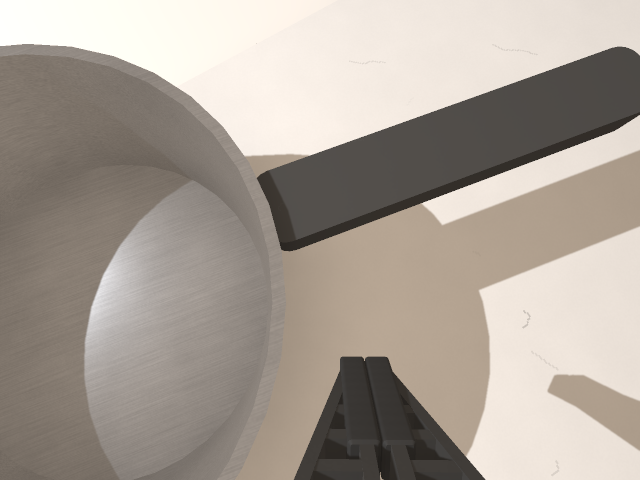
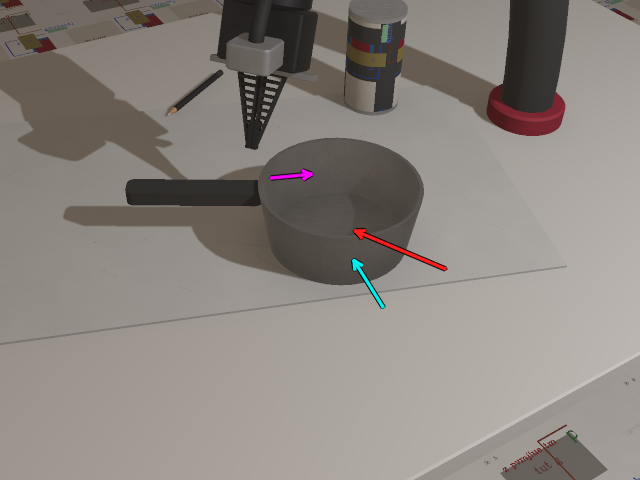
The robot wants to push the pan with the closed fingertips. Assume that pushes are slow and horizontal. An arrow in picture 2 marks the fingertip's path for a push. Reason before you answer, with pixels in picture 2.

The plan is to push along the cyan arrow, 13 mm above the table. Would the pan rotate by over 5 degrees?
Center of mass: (331, 218)
Path: (382, 306) to (353, 260)
Looking along the push, its line passes 2 mm right of the center of mass.
That leaves almost no lever to turn it.
Answer: No.
